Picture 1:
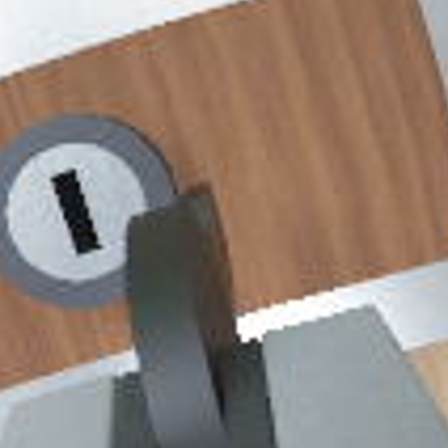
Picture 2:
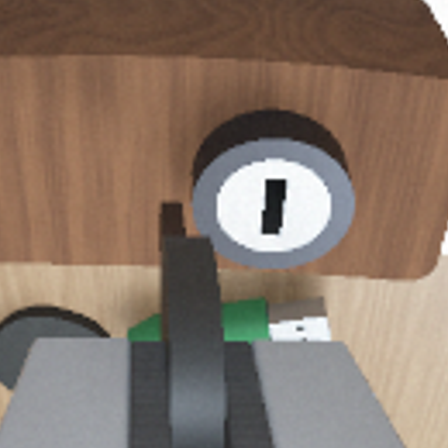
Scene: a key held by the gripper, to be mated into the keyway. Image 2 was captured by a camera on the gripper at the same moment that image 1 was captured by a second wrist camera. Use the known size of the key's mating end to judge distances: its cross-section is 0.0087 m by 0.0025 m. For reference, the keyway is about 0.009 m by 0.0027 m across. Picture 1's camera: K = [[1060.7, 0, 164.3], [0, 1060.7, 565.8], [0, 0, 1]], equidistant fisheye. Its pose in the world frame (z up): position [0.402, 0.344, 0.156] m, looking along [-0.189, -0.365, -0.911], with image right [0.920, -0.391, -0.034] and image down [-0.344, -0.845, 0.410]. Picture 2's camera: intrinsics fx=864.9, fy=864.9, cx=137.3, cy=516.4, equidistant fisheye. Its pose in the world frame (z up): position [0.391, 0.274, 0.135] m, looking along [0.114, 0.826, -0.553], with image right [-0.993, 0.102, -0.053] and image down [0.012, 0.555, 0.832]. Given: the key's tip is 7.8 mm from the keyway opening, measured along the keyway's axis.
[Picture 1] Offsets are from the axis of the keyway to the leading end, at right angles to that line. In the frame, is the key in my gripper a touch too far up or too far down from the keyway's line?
up

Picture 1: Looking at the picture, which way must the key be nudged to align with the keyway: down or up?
Down

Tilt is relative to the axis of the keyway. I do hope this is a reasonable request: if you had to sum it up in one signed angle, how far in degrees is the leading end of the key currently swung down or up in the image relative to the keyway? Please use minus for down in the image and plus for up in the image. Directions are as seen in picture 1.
+16.2°

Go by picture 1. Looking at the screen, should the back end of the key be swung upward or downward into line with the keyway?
upward
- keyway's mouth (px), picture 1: (75, 212)
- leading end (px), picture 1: (201, 197)
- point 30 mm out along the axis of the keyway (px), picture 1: (31, 247)
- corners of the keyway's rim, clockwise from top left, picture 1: (50, 177), (74, 168), (101, 248), (77, 256)
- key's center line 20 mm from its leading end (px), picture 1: (208, 282)
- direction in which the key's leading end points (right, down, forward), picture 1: [0.00, -0.65, 0.76]
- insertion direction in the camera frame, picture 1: [0.03, -0.41, 0.91]
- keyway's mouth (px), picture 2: (273, 207)
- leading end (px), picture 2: (169, 227)
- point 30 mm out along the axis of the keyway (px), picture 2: (289, 376)
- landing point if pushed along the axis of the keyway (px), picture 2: (171, 190)
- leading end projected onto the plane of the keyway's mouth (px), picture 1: (201, 191)
